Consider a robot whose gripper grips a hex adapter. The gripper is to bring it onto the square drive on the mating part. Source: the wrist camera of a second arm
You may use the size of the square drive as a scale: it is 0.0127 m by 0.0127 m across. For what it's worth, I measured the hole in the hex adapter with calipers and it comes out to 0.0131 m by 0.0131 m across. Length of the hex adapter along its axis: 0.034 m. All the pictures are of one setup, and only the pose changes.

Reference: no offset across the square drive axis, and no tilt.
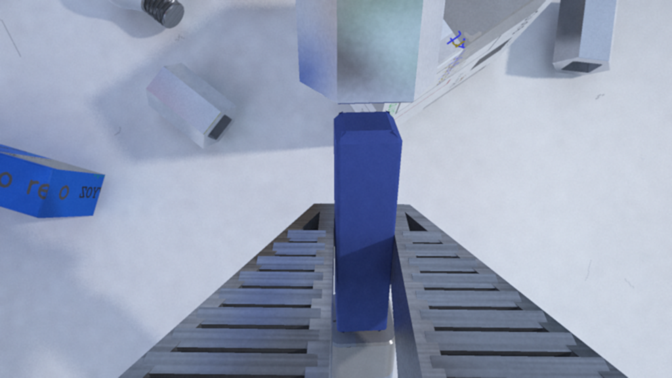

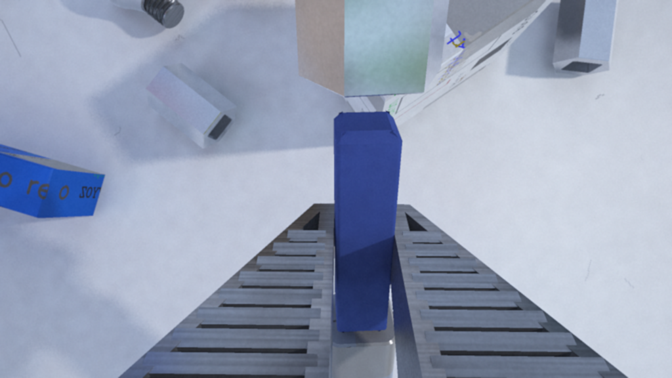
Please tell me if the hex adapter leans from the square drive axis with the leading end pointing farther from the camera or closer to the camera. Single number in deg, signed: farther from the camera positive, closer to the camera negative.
0

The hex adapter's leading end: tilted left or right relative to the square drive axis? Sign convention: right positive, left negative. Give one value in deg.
0

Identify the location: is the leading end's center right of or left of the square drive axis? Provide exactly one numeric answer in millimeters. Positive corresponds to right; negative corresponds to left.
0.5

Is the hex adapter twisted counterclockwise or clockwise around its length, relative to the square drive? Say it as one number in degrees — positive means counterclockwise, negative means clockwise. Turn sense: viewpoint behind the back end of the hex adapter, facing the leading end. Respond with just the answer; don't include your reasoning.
4

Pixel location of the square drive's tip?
(366, 120)

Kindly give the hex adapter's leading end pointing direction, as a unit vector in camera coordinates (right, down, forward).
[0.01, 0.84, 0.54]

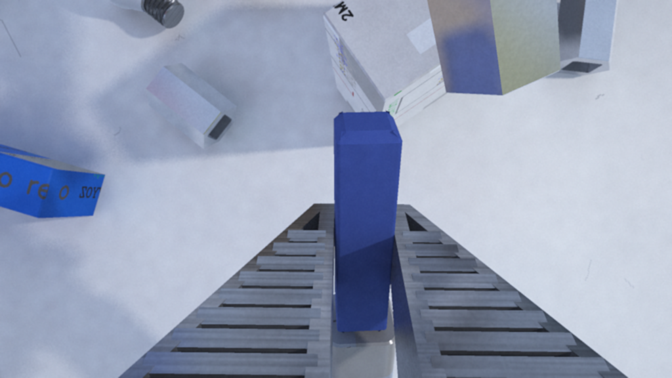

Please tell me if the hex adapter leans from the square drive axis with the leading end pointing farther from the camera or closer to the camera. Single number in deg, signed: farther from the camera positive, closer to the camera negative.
5

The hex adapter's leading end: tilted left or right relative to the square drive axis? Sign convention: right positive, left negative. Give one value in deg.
17

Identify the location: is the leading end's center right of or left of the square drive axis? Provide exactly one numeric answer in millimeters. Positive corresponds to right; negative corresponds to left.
25.6

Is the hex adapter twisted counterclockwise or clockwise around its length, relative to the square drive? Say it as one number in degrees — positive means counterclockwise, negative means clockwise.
13

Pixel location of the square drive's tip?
(366, 120)

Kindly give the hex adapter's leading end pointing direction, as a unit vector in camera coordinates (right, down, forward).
[0.31, 0.79, 0.52]
